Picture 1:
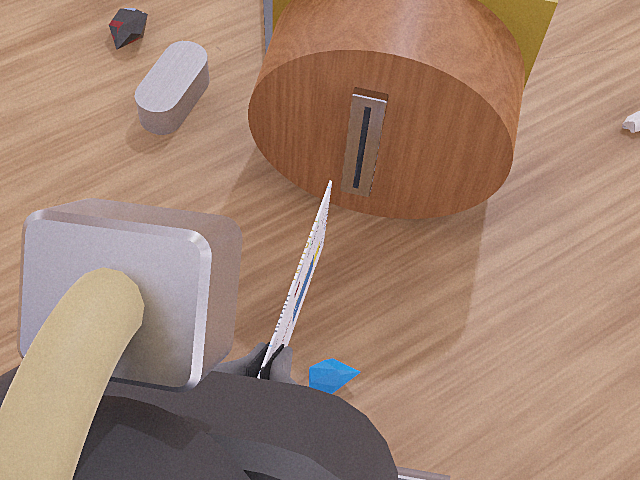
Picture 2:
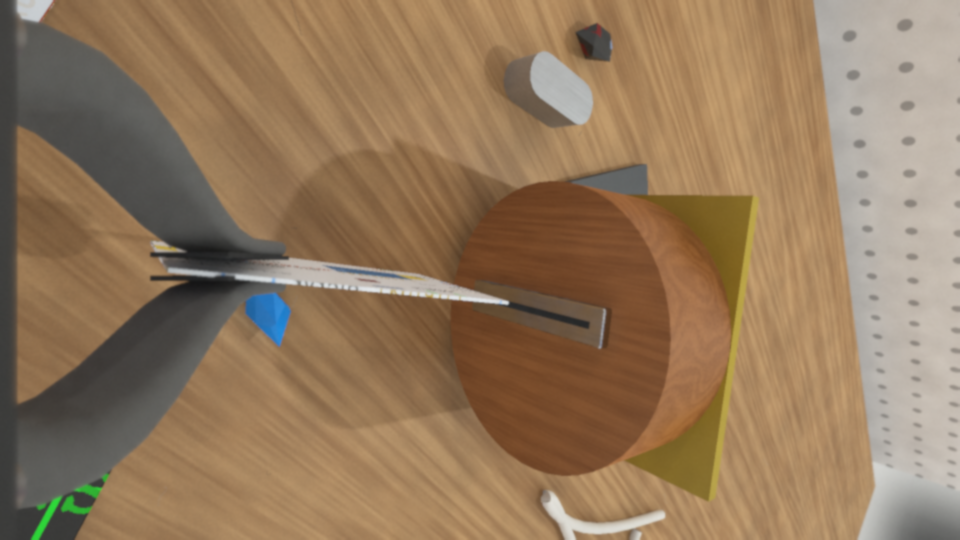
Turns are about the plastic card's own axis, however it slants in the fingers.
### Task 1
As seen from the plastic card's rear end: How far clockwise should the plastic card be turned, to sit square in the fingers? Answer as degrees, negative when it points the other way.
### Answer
-8
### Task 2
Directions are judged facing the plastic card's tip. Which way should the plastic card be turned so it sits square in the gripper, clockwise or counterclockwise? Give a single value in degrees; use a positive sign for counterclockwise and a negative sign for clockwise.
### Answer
-8
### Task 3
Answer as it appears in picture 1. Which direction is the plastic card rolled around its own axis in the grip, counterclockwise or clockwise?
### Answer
clockwise
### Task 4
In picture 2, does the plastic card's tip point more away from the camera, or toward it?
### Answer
away
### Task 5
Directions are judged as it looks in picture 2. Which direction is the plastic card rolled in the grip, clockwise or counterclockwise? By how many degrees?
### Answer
clockwise, 8 degrees
